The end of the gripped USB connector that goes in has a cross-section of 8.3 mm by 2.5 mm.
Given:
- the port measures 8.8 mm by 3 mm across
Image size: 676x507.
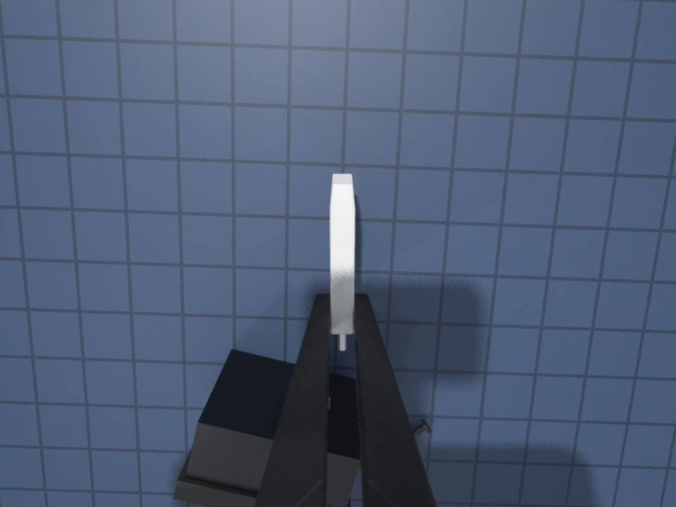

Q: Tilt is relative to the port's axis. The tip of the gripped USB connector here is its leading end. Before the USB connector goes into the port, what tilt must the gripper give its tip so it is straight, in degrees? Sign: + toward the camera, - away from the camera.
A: +9°
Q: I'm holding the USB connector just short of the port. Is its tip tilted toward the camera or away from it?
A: Away from the camera.
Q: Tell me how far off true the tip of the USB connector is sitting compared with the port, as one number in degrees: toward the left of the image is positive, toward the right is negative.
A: -14°
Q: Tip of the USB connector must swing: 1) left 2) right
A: 1
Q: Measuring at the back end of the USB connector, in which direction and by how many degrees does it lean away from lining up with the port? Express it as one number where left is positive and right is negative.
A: +14°
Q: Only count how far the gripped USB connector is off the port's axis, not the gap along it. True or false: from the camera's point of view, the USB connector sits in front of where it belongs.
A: True
